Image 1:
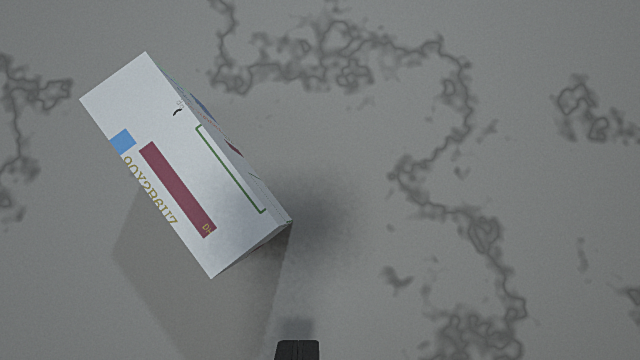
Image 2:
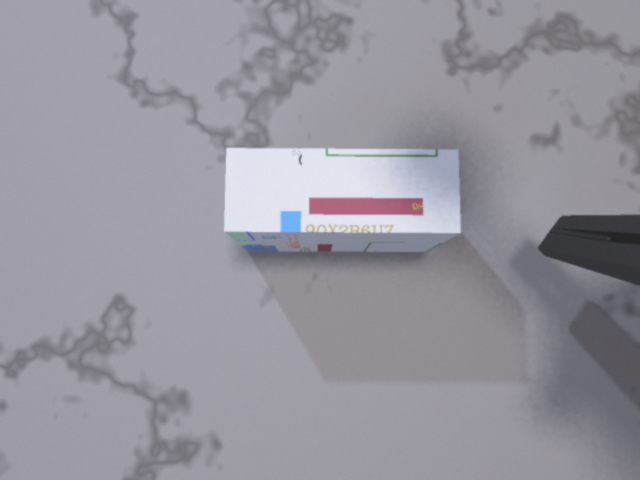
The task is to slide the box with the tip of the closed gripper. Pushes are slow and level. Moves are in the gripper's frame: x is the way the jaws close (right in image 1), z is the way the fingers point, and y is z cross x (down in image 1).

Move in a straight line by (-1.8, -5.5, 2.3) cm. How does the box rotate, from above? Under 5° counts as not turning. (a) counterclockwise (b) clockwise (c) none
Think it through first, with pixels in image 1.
The push goes from (298, 343) to (259, 205).
In image 1, it goes mostly up.
The center of mass is at (206, 171).
The push's line passes right of the center of mass.
Pushing up, right of the center of mass, turns it counterclockwise.
Answer: a
